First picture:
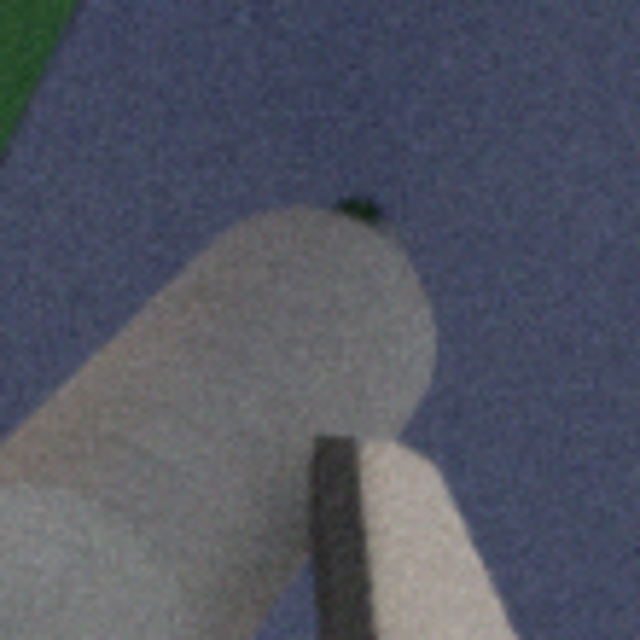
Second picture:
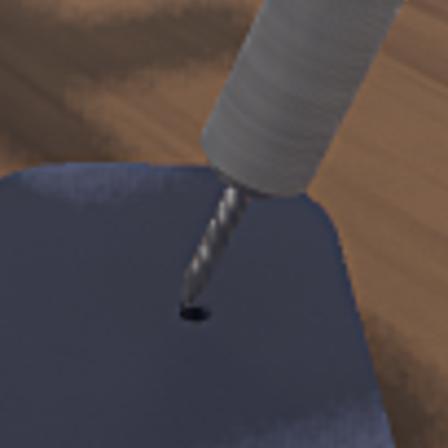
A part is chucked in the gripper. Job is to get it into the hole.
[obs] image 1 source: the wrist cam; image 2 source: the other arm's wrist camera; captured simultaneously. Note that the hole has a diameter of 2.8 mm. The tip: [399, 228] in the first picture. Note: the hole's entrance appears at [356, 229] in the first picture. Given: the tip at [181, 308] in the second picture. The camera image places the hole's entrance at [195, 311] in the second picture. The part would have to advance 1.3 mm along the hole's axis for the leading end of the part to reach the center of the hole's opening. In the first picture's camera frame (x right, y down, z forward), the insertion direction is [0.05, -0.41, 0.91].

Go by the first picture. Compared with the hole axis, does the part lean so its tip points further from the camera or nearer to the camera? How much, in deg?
further, 13°
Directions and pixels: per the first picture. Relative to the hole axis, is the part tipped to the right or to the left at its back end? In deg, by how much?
left, 14°
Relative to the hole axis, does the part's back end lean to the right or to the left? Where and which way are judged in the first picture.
left
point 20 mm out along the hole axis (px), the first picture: [381, 439]
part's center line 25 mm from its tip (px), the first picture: [265, 381]
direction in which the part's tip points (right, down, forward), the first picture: [0.32, -0.22, 0.92]
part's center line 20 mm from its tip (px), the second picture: [263, 141]
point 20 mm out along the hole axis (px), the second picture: [205, 130]
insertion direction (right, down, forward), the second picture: [-0.02, 0.89, 0.45]
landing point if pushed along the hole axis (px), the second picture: [181, 319]
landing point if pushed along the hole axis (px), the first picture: [397, 215]
